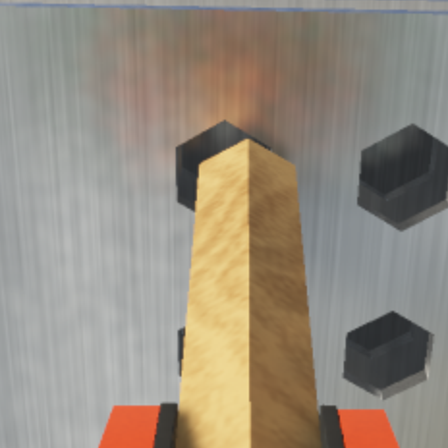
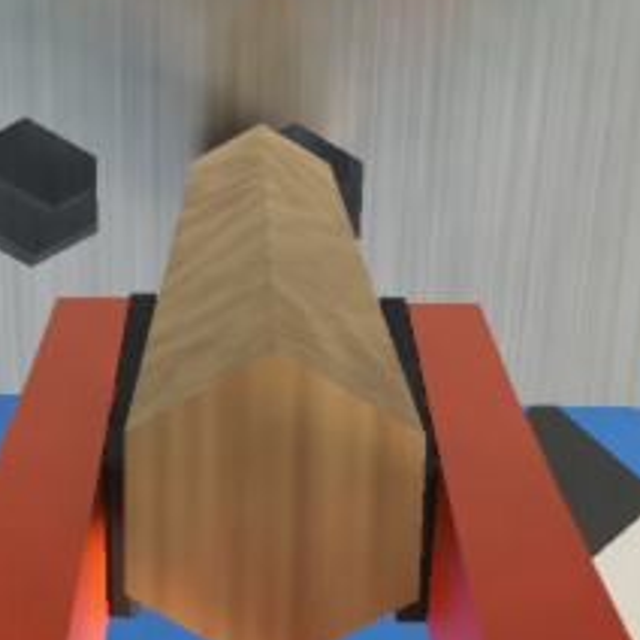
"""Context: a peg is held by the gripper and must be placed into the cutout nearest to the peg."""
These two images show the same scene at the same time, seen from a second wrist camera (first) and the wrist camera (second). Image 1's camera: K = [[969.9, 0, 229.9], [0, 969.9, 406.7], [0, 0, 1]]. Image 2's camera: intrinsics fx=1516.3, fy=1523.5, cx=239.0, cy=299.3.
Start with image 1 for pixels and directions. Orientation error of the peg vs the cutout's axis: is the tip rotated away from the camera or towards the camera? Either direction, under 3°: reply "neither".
towards
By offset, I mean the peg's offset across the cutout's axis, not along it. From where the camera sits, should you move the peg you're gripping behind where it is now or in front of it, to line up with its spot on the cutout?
In front
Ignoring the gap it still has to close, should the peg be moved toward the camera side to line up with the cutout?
Yes
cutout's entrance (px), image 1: (223, 175)
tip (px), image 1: (246, 190)
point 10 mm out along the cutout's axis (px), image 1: (223, 191)
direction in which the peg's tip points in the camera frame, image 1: [0.01, -0.63, 0.78]
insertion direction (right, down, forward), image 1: [0.01, -0.49, 0.87]
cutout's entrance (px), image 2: (293, 199)
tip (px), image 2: (260, 202)
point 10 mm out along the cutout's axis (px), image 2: (294, 226)
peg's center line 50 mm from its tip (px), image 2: (263, 295)
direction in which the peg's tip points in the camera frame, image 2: [0.01, -0.23, 0.97]
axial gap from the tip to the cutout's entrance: 4.9 mm
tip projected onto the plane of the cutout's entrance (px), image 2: (260, 189)
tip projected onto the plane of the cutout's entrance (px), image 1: (246, 182)
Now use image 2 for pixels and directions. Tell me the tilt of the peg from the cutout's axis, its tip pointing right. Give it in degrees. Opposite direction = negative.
-1
